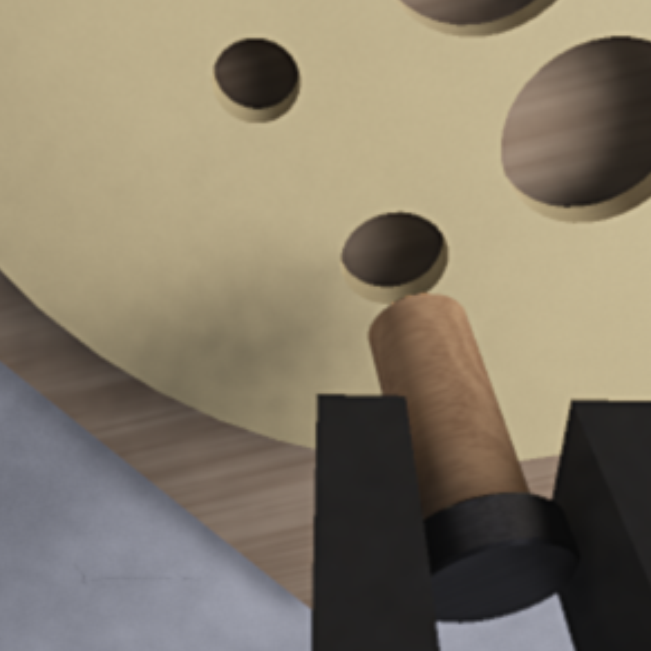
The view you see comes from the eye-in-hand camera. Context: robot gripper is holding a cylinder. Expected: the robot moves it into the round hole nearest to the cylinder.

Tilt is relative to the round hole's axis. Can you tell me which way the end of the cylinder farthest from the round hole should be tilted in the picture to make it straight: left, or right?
Left
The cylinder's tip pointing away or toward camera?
toward
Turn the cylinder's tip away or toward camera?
away
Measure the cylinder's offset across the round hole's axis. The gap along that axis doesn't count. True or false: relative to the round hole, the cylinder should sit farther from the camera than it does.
True
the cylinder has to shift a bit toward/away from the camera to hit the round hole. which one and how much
away, 3.5 mm
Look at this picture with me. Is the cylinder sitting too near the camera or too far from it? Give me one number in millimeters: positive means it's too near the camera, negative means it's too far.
+3.5 mm
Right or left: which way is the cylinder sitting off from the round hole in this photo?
right
